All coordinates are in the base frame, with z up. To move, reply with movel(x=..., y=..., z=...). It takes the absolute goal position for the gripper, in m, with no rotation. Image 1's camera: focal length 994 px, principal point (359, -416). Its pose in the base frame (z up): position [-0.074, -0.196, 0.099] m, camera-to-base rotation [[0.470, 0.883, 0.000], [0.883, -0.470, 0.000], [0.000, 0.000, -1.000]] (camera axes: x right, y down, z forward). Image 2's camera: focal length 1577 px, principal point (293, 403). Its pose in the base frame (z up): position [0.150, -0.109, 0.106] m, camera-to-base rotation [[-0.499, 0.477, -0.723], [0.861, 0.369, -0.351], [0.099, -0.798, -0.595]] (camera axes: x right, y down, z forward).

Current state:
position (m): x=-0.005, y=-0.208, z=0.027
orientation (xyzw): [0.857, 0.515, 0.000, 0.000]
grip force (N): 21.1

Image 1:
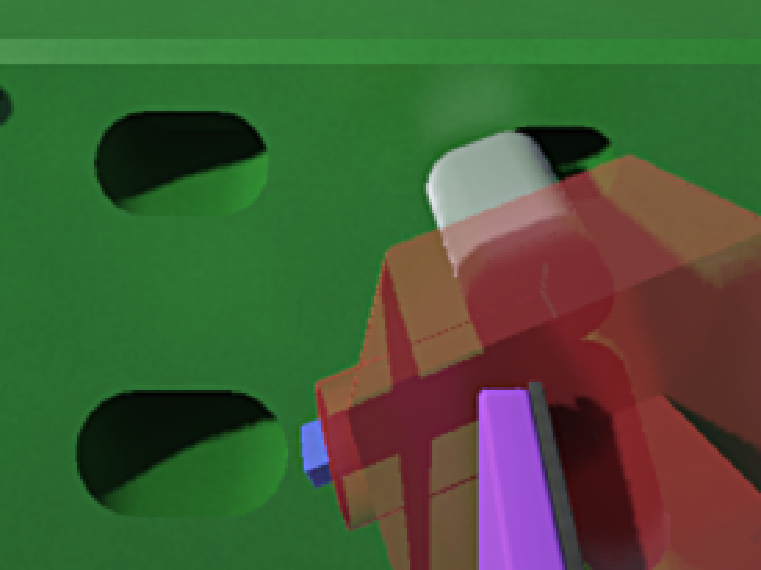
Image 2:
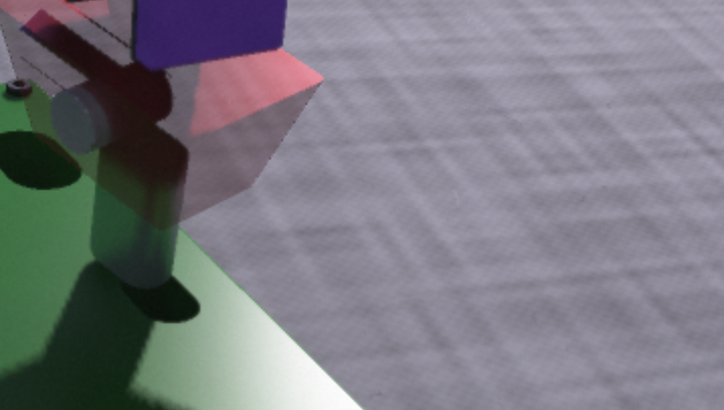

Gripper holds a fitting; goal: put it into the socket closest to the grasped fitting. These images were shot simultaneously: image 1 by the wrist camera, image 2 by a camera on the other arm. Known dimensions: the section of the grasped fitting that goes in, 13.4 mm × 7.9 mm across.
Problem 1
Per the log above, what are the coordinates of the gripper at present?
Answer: x=-0.005, y=-0.208, z=0.027
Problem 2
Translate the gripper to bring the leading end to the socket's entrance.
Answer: movel(x=-0.002, y=-0.201, z=0.026)
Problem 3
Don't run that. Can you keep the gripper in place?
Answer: movel(x=-0.005, y=-0.208, z=0.027)
